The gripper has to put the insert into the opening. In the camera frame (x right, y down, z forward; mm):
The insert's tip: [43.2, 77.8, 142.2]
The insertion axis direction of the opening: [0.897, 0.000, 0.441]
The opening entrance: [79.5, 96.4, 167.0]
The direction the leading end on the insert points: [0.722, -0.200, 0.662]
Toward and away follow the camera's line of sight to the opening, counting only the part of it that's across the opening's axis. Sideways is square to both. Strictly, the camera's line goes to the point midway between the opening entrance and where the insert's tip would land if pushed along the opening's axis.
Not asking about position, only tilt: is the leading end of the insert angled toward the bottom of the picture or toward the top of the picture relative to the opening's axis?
up

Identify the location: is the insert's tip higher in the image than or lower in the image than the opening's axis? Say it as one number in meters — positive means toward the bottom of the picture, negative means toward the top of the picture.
-0.0108

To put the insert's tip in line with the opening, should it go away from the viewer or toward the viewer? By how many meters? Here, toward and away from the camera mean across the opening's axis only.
away, 0.0163 m

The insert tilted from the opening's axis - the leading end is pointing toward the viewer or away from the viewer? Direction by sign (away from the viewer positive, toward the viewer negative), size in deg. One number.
6
